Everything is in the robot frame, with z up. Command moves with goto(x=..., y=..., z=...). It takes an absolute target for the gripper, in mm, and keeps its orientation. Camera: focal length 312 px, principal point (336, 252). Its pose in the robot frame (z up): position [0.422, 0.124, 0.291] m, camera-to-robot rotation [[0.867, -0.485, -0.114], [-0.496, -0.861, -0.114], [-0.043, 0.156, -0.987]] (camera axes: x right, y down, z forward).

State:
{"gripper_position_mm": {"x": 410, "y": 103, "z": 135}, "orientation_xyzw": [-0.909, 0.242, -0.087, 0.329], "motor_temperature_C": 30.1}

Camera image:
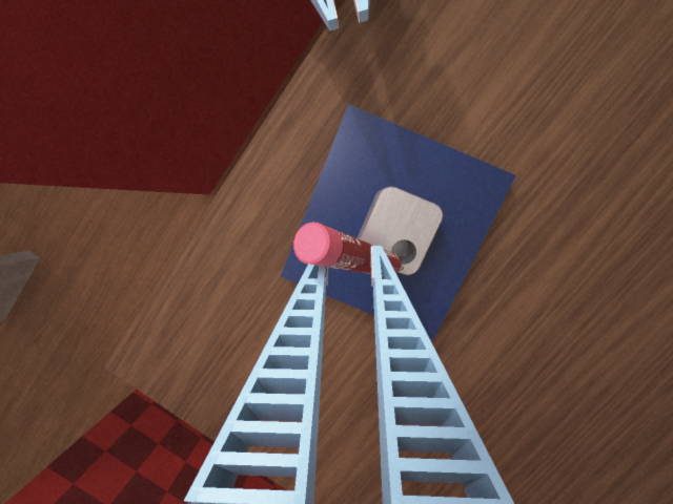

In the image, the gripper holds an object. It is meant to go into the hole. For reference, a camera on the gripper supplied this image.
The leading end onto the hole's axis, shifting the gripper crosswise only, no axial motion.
goto(x=417, y=114, z=135)
